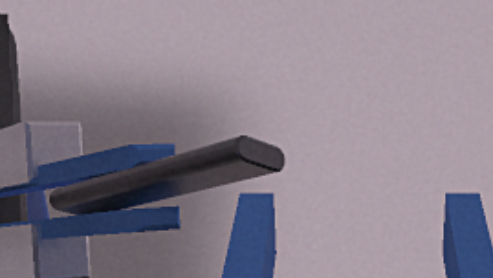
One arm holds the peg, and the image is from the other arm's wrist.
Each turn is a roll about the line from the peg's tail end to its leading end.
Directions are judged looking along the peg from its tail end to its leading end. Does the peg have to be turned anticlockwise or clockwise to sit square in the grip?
clockwise
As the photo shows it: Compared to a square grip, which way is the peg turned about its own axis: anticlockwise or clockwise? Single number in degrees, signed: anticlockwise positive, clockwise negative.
-16
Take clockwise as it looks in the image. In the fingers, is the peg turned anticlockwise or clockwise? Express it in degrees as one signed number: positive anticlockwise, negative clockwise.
-16
